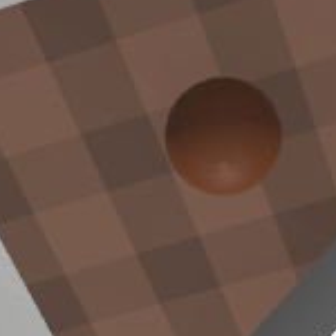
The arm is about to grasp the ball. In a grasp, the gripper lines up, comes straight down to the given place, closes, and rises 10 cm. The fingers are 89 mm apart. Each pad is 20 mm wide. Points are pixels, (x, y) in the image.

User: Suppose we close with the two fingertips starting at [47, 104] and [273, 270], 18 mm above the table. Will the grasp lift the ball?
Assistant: No
